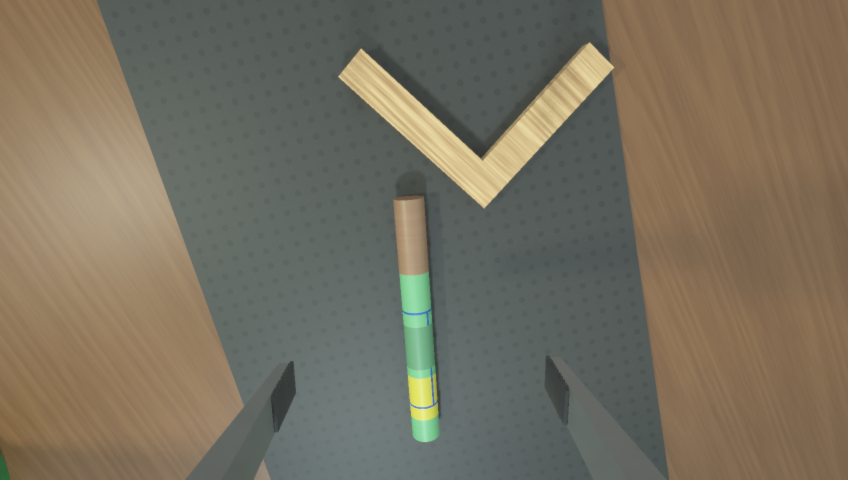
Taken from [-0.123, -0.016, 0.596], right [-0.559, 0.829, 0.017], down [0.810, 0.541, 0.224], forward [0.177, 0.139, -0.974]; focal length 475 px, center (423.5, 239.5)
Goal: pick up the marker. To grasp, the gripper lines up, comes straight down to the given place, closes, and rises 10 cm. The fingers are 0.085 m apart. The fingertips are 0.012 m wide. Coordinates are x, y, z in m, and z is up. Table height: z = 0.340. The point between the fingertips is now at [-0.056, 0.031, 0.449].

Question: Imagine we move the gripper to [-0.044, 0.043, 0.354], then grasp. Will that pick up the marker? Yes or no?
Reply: No

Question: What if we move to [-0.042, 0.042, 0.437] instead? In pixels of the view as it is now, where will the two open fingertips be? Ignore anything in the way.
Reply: [309, 405] and [538, 400]

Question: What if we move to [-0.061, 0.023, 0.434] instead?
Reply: [293, 336] and [526, 331]

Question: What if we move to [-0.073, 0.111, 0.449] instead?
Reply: [514, 455] and [750, 449]

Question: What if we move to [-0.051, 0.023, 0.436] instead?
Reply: [278, 361] and [510, 356]

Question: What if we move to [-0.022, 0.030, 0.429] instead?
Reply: [260, 417] and [477, 412]

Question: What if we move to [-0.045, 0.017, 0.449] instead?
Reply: [244, 381] and [494, 376]

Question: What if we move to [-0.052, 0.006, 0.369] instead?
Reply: [287, 277] and [458, 274]
